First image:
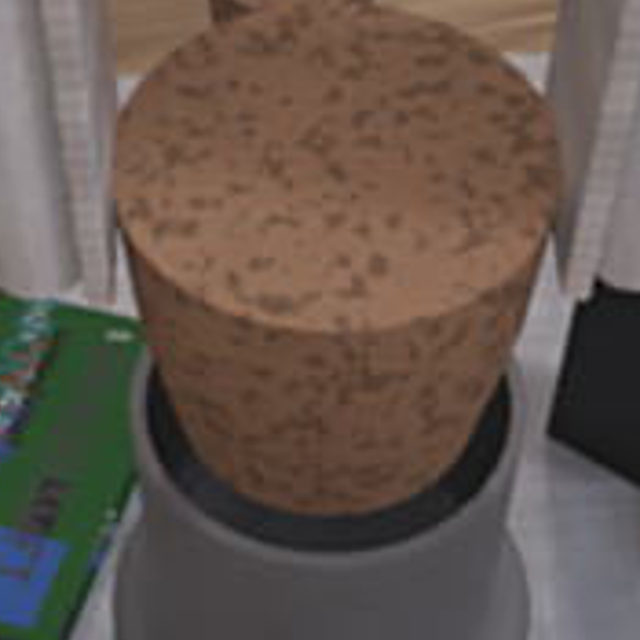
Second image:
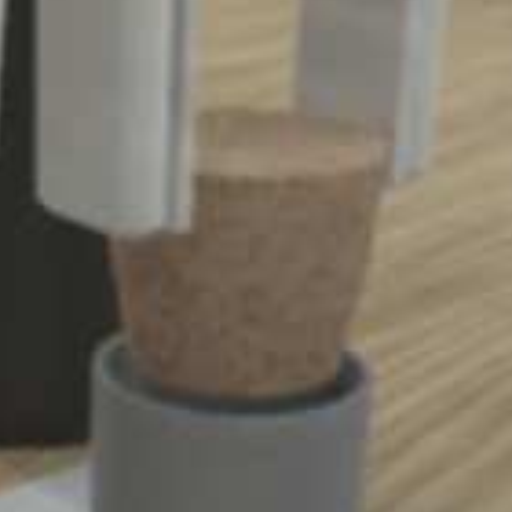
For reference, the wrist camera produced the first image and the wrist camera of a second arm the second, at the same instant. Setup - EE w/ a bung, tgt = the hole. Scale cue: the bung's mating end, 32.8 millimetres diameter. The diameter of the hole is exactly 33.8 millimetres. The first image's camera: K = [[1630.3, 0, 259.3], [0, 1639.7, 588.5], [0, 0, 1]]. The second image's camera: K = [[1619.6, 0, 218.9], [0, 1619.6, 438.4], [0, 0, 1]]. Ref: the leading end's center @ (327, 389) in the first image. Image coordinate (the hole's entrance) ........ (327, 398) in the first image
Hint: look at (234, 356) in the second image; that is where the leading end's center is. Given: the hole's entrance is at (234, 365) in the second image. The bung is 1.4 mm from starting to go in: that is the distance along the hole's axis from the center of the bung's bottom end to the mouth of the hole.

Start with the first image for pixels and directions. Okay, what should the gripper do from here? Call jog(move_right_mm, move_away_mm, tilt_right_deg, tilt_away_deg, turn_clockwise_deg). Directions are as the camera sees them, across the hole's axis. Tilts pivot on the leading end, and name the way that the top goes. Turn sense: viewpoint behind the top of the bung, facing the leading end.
jog(0.1, 0.1, 0, 0, 0)
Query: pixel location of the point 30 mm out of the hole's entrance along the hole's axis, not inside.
(337, 153)
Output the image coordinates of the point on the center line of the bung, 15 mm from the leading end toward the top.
(331, 276)
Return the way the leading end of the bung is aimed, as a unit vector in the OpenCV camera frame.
[0.01, 0.52, 0.85]
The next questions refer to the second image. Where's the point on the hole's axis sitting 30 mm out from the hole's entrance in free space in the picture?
(246, 138)
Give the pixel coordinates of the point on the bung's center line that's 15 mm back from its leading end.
(240, 245)
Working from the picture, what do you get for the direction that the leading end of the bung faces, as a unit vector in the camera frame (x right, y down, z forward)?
[-0.05, 0.91, 0.41]
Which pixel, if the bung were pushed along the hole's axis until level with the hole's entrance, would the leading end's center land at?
(234, 365)
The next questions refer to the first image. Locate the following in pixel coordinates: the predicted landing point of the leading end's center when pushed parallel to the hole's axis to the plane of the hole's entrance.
(327, 399)
